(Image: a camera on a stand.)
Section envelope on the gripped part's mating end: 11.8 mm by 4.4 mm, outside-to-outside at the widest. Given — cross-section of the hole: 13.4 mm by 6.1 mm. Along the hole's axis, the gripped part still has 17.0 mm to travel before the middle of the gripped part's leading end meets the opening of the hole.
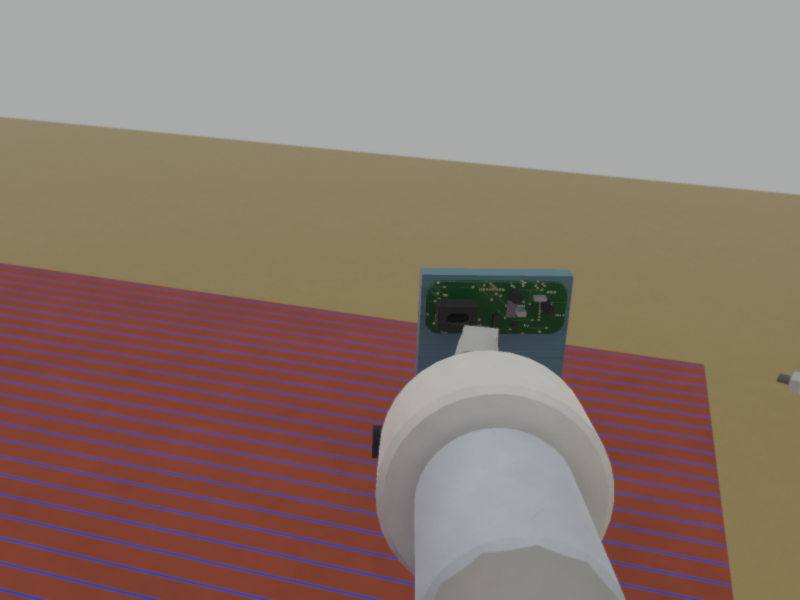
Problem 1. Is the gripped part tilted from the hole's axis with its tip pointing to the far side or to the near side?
far side

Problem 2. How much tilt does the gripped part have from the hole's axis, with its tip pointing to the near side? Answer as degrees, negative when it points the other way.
-7

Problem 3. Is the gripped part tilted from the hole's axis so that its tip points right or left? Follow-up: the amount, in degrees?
13° right

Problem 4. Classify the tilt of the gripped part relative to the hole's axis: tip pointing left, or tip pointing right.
right

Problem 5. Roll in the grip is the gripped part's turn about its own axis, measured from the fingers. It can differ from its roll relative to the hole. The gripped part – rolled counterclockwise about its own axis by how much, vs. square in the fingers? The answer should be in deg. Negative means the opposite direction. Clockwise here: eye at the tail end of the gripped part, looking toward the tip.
0

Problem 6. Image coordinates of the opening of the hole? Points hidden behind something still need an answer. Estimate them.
(457, 319)

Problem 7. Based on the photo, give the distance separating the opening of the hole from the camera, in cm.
50.3 cm

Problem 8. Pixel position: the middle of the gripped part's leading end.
(482, 329)

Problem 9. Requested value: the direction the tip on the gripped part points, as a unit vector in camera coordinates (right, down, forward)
[0.18, -0.34, 0.92]

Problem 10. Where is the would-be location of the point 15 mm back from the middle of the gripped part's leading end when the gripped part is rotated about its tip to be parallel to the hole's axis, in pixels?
(486, 340)

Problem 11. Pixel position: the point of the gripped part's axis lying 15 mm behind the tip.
(479, 339)
